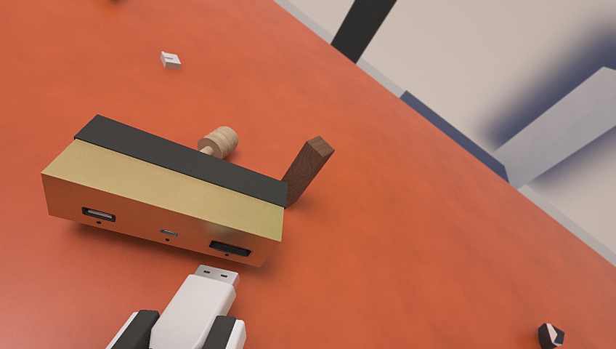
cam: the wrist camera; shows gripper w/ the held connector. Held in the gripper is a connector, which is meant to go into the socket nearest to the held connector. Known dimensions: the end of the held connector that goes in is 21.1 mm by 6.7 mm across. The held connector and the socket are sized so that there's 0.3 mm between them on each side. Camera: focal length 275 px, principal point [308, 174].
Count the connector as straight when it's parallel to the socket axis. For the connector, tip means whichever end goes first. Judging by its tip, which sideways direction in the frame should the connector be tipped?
Left
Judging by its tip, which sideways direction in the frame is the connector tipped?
Right
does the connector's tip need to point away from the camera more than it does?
no
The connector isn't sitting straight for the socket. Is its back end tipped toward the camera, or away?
Toward
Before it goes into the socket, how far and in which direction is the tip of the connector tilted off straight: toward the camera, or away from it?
3° away from the camera
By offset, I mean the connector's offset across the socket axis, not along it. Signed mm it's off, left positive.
2.2 mm
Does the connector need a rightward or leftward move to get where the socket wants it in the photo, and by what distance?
Rightward, 2.2 mm
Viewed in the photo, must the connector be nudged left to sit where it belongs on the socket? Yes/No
No
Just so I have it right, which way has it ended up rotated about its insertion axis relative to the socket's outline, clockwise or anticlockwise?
Anticlockwise
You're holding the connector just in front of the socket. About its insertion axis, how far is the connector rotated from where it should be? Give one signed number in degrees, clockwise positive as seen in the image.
-30°
